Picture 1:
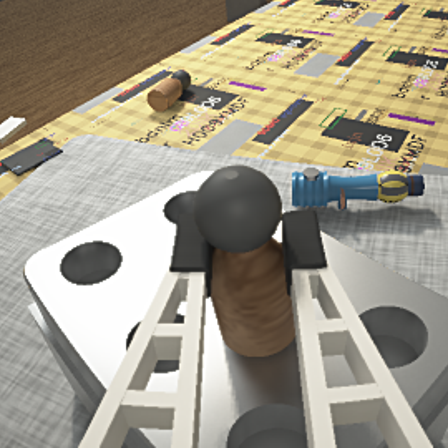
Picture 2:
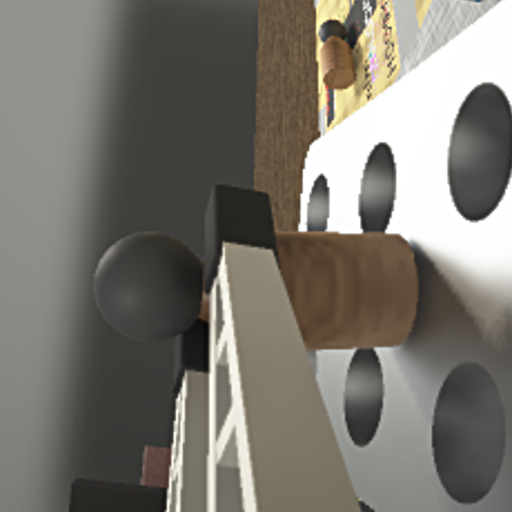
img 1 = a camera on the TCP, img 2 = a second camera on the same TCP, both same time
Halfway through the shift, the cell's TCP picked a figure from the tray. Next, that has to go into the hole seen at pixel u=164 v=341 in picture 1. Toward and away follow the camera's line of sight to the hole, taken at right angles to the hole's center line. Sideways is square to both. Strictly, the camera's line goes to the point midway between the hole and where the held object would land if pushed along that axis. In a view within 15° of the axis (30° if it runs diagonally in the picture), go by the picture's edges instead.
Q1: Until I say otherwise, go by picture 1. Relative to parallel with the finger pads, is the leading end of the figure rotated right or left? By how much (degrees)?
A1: 6 degrees right

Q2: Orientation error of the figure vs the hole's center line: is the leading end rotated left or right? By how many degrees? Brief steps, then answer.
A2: Leading end at (259, 325)
50 mm back along its center line: (236, 201)
If it were straight, that would be at (247, 194)
The difference has a component of 12.6 px left
At about 4.32 px/mm, that's 12.6 / 4.32 = 2.9 mm
Its back end leans asin(2.9 / 50) = 3° that way, so its leading end points right
Final answer: 3 degrees right

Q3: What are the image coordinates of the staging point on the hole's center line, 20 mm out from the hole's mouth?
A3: (151, 298)

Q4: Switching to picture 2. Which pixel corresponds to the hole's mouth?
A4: (362, 395)

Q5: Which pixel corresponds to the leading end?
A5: (395, 289)

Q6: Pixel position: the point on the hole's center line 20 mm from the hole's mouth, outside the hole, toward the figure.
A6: (272, 393)

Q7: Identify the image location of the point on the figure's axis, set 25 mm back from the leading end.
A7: (271, 290)

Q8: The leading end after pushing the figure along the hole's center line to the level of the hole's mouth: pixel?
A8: (399, 289)

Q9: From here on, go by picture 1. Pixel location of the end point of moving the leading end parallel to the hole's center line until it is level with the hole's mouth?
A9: (259, 327)
